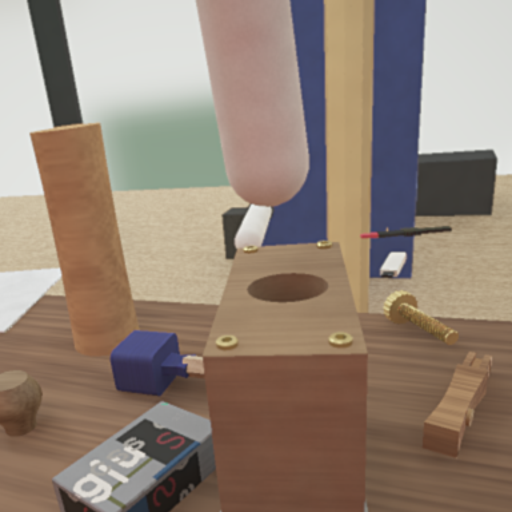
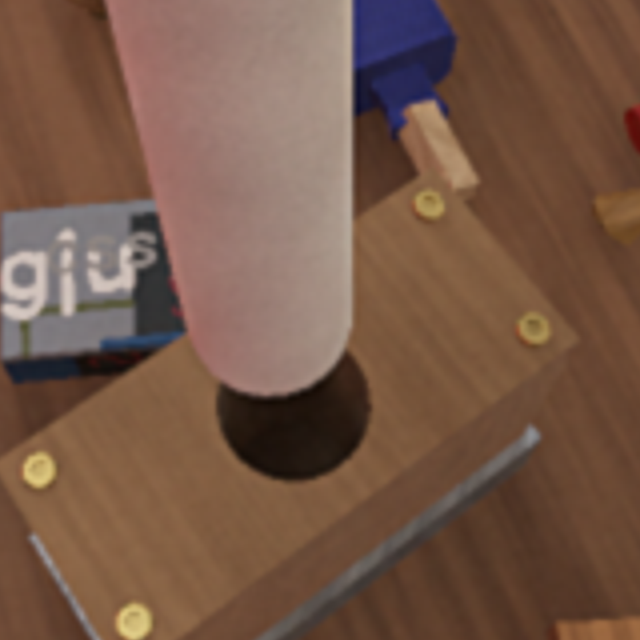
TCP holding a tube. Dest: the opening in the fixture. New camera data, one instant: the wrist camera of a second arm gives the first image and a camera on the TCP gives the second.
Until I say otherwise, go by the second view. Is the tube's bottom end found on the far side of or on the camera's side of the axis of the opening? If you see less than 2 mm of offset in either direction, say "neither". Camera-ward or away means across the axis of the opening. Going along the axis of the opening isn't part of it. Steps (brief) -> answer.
The second view: bottom at (273, 342), opening at (293, 403)
The first view: bottom at (272, 204), opening at (287, 286)
Let g be the gap along the axis, d the offset away from the second view's camera, and s the offset to the right in the second view
s ≈ -3.1 mm
In the second view it looks 8.4 mm out along the axis: 0.28 g + 0.96 d + 0.02 s = 8.4
In the first view it looks 23.7 mm out along the axis: 0.93 g + 0.22 d + 0.29 s = 23.7
Solving: g = 26.2 mm, d = 1.2 mm
=> neither
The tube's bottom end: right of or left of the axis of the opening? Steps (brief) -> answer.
Bottom at (273, 342), opening at (293, 403)
Gap along the axis ≈ 26.1 mm
Pushed straight in, it lands at (274, 395)
Its miss has a component of 19.3 px left
Scale that way ≈ 6.26 px/mm
Offset = 19.3 / 6.26 = 3.1 mm
=> left
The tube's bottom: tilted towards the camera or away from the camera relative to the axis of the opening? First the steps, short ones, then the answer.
Bottom at (273, 342)
50 mm back along its center line: (251, 165)
If it were straight, that would be at (271, 198)
The difference has a component of 33.6 px away from the camera
At about 8.05 px/mm, that's 33.6 / 8.05 = 4.2 mm
Its upper end leans asin(4.2 / 50) = 5° that way, so its bottom points towards the camera
=> towards
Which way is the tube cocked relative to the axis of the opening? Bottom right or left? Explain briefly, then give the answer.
Bottom at (273, 342)
50 mm back along its center line: (251, 165)
If it were straight, that would be at (271, 198)
The difference has a component of 20.2 px left
At about 8.86 px/mm, that's 20.2 / 8.86 = 2.3 mm
Its upper end leans asin(2.3 / 50) = 3° that way, so its bottom points right
=> right
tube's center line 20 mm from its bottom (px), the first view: (262, 132)
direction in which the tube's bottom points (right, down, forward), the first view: [0.21, 0.91, 0.36]
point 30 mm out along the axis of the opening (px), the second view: (295, 342)
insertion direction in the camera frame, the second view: [0.00, 0.49, 0.87]
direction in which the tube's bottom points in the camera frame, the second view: [0.05, 0.56, 0.83]
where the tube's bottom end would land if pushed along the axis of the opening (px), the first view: (277, 289)
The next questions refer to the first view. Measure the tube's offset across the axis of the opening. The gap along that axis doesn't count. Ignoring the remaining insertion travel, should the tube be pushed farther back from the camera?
Yes.
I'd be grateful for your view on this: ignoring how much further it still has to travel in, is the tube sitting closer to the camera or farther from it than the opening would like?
closer
